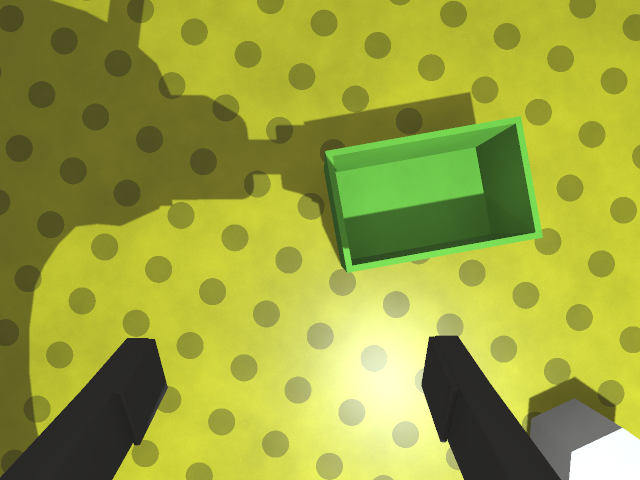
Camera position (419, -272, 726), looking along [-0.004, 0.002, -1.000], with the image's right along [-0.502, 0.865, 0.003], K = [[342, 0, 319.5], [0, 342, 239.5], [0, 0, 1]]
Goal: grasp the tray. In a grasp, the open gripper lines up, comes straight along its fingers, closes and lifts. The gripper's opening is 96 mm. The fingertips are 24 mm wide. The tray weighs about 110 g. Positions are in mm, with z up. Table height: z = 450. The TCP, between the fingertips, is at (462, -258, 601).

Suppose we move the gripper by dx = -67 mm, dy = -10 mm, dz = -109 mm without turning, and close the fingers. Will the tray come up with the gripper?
Yes.

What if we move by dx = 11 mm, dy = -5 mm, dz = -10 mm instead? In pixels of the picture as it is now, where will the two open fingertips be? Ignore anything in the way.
(149, 372) and (393, 370)

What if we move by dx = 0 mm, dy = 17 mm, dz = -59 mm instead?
(240, 340) and (418, 338)

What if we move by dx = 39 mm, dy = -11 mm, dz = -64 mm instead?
(163, 373) and (337, 372)

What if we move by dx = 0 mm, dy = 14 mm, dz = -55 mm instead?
(233, 340) and (416, 338)
